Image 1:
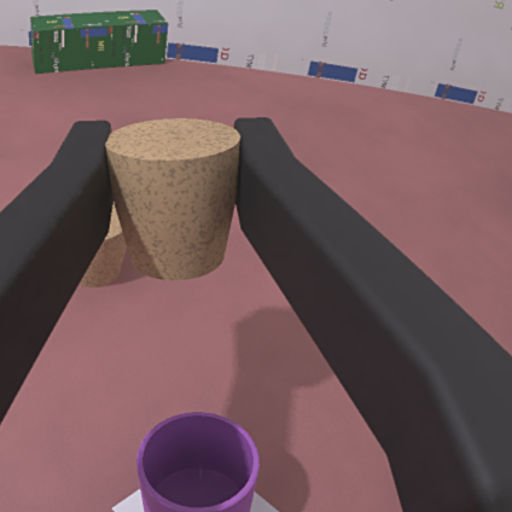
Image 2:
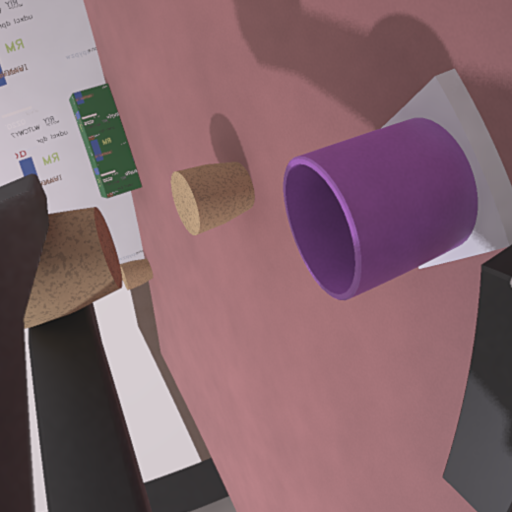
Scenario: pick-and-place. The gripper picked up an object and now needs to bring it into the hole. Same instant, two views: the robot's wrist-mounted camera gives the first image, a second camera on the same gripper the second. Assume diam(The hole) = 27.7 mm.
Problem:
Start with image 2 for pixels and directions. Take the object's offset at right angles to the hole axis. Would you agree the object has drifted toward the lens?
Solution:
No

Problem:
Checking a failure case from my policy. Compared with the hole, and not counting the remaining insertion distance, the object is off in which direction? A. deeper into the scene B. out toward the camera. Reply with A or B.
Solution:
A

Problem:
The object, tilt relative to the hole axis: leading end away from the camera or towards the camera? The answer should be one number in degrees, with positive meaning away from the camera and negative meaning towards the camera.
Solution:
-7

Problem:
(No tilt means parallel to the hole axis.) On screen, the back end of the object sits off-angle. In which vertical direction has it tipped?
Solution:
Up

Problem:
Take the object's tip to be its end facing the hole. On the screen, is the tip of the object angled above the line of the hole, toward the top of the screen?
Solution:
No
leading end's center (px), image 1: (177, 255)
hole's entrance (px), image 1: (198, 459)
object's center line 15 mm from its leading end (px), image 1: (174, 196)
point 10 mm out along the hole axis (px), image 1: (198, 438)
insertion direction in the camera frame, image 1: [0.00, 0.85, 0.52]
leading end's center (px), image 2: (109, 247)
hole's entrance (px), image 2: (317, 229)
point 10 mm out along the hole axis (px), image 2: (276, 245)
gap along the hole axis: 42.6 mm
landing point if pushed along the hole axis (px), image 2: (259, 192)
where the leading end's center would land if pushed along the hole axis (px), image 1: (179, 371)

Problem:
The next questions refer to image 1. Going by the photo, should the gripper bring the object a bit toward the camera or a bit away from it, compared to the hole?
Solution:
A bit toward the camera, 29.3 mm.

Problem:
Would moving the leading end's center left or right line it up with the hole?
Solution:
right

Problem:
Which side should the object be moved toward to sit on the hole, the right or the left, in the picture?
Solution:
right

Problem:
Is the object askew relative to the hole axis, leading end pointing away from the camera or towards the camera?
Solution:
towards

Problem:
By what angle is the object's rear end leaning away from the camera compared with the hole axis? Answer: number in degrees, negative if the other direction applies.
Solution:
8
